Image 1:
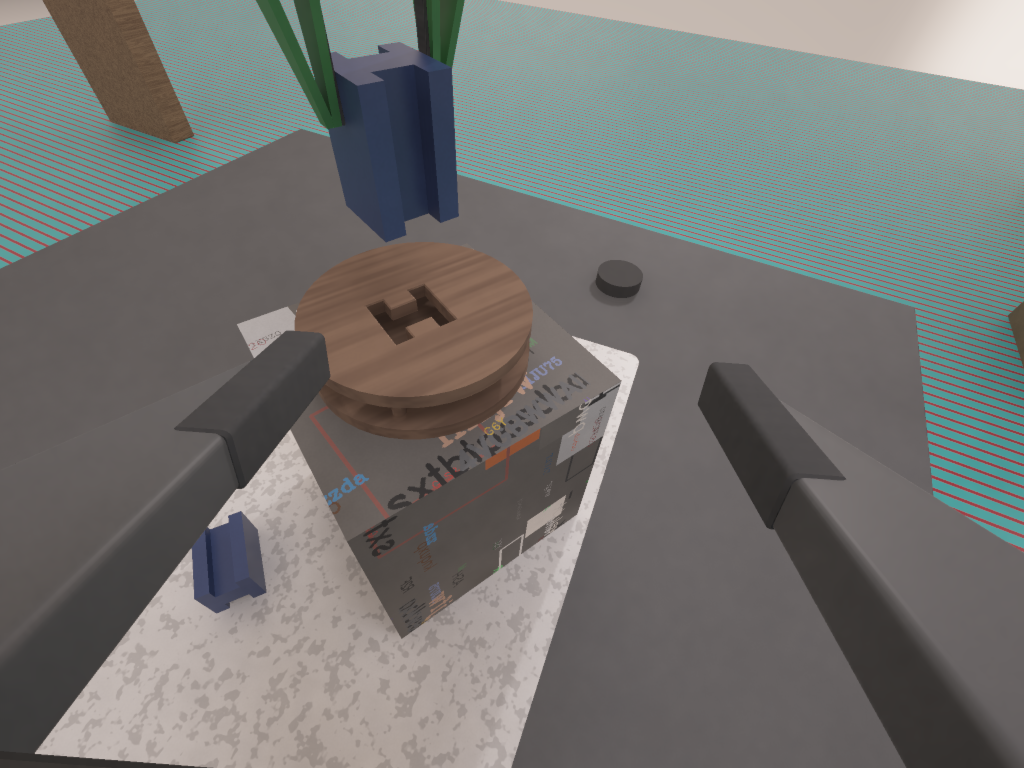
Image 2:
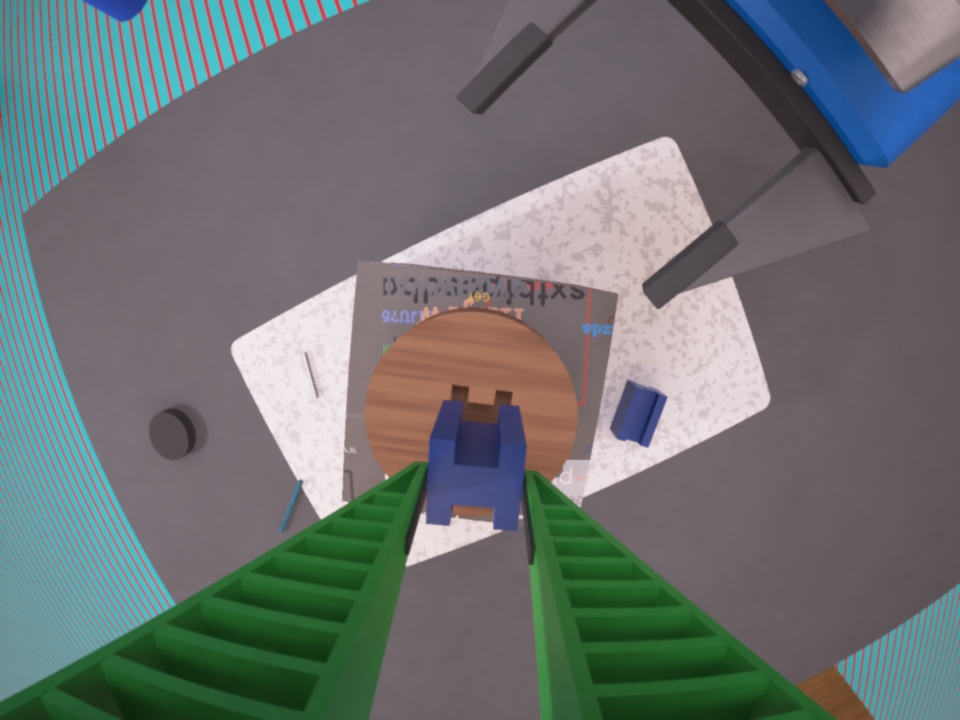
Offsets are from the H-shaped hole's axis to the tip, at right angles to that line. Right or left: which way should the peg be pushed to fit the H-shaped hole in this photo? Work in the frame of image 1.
It should be pushed to the left.
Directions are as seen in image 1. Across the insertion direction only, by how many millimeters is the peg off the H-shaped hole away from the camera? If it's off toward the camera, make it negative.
-5.7 mm
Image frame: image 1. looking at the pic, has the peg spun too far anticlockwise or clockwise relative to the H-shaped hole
anticlockwise
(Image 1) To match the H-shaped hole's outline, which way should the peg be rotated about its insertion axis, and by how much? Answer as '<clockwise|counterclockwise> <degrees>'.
clockwise 3
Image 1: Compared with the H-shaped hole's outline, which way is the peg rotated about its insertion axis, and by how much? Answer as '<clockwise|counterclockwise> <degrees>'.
counterclockwise 3
